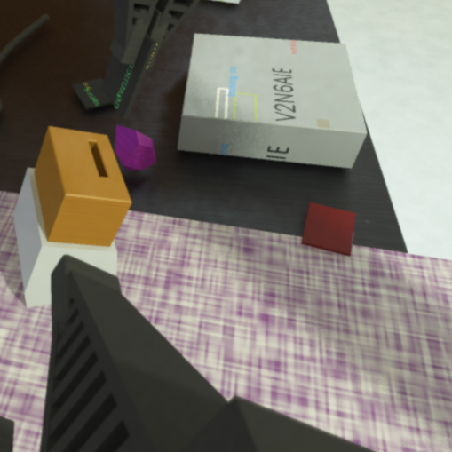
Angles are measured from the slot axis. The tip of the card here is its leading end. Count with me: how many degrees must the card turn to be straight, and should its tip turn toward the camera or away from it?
3 degrees, away from the camera.
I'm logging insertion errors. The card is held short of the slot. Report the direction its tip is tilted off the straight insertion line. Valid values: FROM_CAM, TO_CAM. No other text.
TO_CAM
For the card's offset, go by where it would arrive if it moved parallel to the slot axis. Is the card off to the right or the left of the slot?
It's off to the left.
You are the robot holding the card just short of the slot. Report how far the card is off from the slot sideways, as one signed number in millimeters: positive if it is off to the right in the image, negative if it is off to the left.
-2.6 mm
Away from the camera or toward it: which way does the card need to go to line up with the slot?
toward
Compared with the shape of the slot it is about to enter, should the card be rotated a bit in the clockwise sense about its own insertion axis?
Yes
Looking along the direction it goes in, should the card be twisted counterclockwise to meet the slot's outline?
No.
